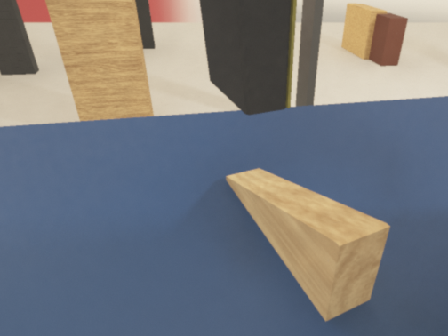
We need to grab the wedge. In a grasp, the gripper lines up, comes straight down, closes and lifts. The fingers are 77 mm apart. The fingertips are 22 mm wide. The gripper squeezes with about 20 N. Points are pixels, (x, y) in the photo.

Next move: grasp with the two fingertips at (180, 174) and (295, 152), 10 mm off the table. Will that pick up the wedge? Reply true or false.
false
